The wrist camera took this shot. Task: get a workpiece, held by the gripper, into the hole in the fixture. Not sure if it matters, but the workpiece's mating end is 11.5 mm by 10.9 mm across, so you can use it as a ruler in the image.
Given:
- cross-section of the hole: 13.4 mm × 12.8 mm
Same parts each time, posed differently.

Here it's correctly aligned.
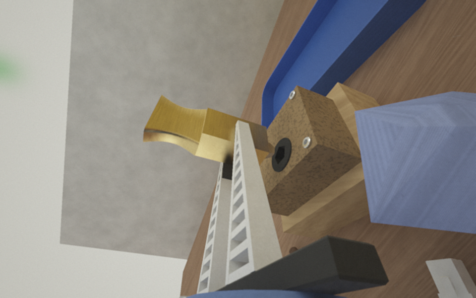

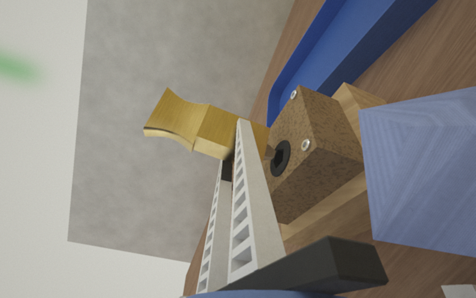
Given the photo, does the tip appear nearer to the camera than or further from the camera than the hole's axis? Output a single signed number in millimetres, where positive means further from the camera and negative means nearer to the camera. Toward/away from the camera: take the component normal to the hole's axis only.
4.4
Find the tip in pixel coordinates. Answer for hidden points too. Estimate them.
(273, 154)

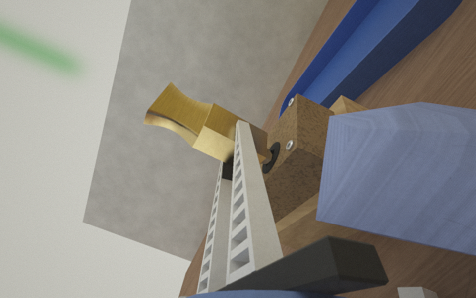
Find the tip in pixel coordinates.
(269, 158)

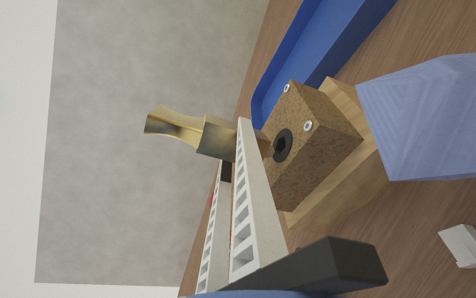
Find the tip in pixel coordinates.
(272, 152)

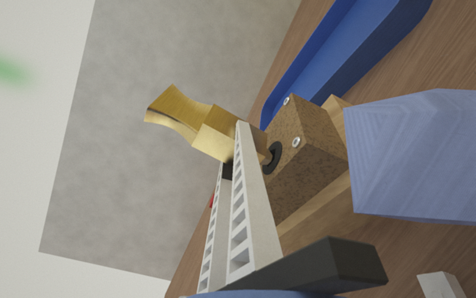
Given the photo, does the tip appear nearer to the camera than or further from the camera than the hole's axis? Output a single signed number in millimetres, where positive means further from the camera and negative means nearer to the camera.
-1.2
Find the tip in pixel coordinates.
(269, 159)

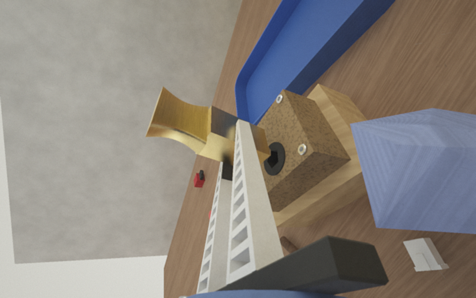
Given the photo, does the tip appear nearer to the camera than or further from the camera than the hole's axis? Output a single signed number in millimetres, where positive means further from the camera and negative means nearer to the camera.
0.5
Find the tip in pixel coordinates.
(267, 154)

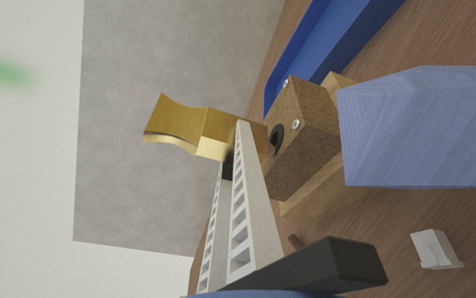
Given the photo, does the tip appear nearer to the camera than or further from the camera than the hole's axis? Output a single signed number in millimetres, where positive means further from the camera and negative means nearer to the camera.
-9.1
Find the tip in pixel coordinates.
(272, 151)

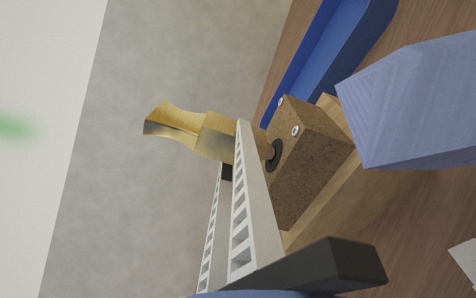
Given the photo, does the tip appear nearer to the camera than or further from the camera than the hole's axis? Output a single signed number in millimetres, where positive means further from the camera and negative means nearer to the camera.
-0.4
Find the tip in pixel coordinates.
(272, 154)
